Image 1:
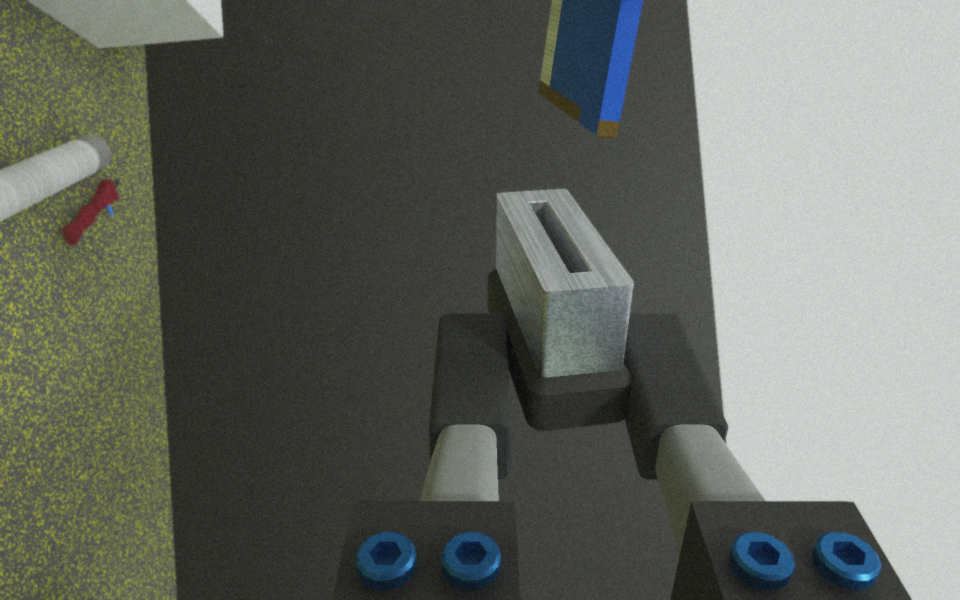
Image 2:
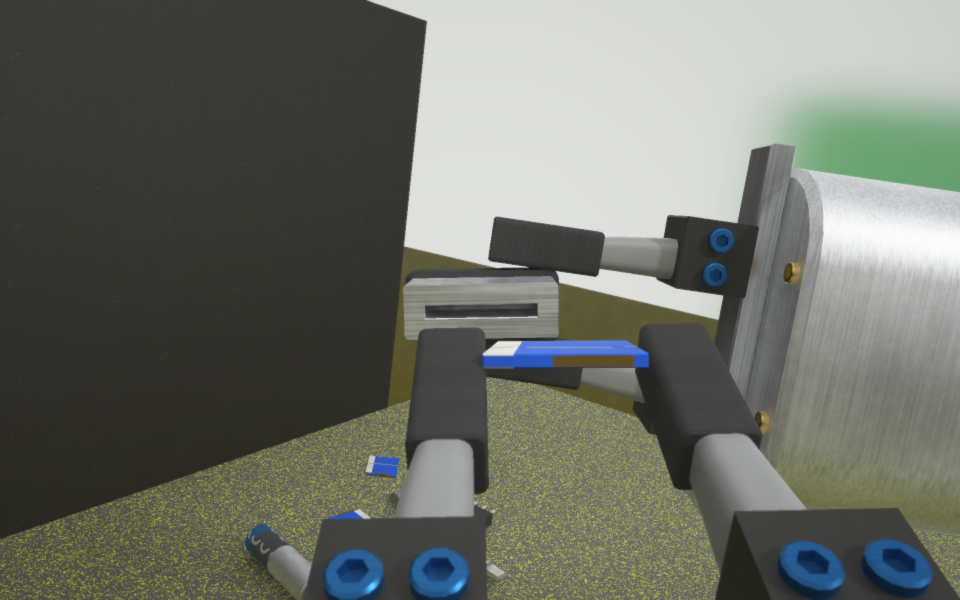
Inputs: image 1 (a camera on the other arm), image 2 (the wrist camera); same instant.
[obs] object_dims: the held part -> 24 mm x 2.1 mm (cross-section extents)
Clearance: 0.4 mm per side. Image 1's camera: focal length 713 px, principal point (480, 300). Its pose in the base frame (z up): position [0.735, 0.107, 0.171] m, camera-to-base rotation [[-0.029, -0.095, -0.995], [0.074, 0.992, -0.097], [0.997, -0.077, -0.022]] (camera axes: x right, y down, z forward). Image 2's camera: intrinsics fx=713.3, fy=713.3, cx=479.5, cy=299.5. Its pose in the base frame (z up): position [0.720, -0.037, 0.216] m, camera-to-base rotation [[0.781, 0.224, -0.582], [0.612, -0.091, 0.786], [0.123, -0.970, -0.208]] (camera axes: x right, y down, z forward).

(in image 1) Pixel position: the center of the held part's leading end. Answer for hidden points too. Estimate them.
(572, 113)
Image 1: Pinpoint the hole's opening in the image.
(556, 232)
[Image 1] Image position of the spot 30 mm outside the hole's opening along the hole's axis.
(569, 22)
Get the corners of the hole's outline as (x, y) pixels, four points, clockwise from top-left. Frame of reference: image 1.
(529, 201), (546, 200), (590, 270), (570, 272)
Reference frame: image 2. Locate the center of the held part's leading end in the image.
(561, 346)
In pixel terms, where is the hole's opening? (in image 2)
(480, 311)
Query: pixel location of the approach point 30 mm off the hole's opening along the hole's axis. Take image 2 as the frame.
(477, 335)
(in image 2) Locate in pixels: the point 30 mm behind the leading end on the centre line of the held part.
(564, 359)
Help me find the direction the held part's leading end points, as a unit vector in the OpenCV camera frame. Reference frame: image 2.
[0.10, 0.00, 0.99]
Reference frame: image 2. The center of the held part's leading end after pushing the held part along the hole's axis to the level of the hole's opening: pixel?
(552, 326)
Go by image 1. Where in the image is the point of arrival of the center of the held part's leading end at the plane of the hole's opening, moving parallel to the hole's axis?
(561, 285)
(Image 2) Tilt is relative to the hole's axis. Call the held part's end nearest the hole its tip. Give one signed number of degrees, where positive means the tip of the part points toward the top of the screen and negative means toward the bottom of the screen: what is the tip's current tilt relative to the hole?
-7
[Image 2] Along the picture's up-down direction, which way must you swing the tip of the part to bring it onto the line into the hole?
Upward
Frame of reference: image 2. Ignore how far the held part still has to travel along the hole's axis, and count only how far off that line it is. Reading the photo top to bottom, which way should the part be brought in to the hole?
Toward the top
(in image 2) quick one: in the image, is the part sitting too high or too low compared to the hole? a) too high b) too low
b
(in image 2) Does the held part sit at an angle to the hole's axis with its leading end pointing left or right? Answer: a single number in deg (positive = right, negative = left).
4
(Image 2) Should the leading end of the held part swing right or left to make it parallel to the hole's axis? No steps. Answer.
left
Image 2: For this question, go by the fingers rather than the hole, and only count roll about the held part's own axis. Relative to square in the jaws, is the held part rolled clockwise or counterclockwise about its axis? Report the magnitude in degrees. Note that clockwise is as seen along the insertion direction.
0°
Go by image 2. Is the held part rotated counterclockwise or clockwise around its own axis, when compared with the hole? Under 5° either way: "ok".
ok
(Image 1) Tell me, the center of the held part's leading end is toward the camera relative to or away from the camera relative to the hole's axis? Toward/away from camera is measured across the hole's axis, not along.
toward
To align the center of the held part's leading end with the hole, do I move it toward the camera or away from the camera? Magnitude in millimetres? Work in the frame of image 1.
away, 16.2 mm
